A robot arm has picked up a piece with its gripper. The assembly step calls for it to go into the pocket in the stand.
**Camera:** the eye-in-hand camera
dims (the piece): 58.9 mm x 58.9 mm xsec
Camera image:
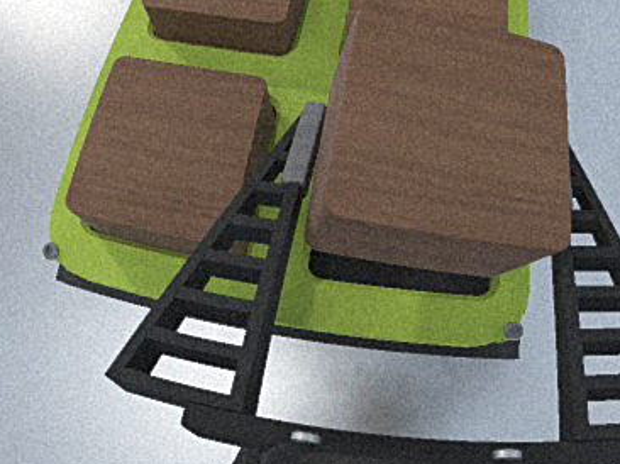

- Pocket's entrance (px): [408, 199]
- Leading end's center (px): [415, 169]
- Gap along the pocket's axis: 24.5 mm
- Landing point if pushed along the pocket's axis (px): [408, 196]
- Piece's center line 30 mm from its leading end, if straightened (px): [427, 125]
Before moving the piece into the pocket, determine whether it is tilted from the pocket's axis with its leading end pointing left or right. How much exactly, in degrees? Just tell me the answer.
Left, 12°
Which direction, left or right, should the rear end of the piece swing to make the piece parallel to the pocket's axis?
Left
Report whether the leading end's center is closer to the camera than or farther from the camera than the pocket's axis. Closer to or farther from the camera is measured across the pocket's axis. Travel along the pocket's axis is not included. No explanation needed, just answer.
Farther
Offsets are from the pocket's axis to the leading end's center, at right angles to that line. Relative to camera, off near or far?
Far
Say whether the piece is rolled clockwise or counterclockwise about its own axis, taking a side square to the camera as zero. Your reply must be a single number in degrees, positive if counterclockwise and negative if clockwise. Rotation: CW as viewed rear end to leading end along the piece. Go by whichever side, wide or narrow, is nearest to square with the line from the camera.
34
